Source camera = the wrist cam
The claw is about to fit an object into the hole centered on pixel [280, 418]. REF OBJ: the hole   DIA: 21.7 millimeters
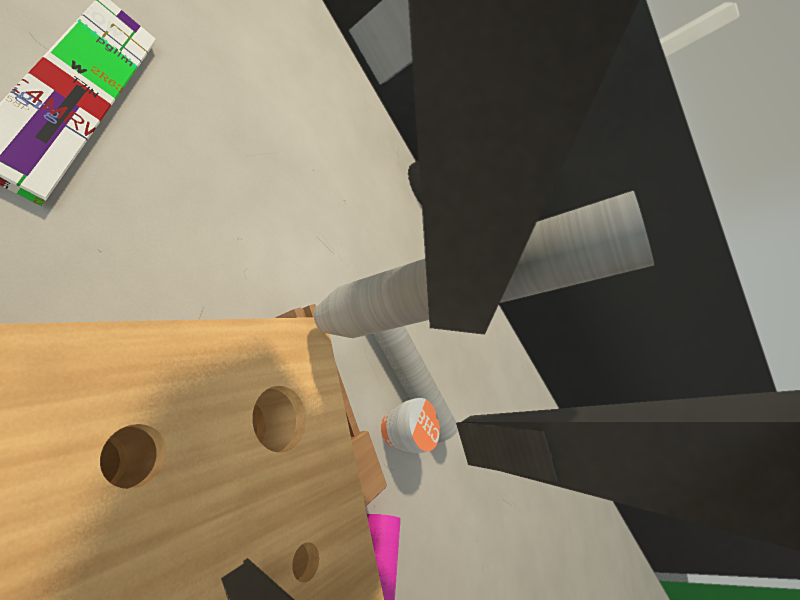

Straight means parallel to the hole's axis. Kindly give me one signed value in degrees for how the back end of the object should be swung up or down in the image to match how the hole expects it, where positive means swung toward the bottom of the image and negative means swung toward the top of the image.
-4°
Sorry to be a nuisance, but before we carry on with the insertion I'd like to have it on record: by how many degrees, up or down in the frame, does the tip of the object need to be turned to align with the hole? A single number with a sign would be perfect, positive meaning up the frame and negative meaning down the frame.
-4°
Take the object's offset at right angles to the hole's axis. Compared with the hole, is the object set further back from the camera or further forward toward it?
Further back
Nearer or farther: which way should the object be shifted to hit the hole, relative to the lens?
Nearer
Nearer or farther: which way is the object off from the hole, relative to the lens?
Farther
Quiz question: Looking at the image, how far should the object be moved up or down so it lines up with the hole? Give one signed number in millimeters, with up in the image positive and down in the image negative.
-28.9 mm
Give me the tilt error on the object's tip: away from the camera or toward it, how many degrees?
Toward the camera, 5°
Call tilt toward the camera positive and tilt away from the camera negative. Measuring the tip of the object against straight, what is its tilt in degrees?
+5°
